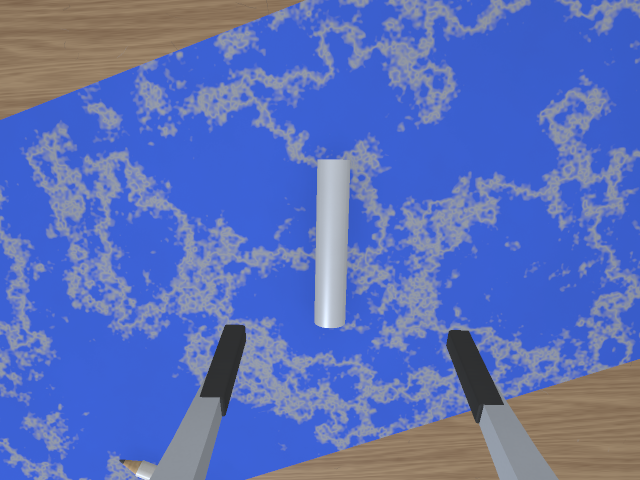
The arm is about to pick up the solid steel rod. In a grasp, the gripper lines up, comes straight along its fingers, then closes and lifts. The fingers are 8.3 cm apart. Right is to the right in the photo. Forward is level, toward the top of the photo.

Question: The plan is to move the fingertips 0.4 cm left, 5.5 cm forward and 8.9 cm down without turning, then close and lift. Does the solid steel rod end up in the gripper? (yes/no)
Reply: no

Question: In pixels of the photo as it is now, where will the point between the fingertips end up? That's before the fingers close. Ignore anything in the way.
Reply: (334, 188)

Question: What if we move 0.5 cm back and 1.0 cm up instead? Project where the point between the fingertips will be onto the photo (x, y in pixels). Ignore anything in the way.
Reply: (347, 357)

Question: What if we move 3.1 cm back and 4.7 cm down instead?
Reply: (341, 354)
